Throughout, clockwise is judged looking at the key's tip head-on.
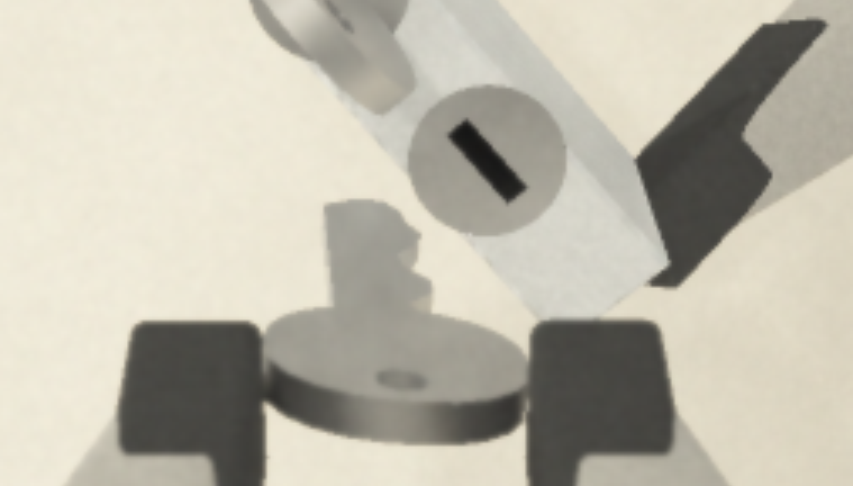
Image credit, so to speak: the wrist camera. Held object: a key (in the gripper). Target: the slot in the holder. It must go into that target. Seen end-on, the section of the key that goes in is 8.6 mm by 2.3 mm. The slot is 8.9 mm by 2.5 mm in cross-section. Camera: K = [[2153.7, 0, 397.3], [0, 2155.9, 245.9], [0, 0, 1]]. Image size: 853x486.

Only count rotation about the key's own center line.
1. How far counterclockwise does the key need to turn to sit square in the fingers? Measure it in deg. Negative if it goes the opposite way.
-6

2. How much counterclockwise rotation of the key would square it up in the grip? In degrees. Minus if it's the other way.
-6
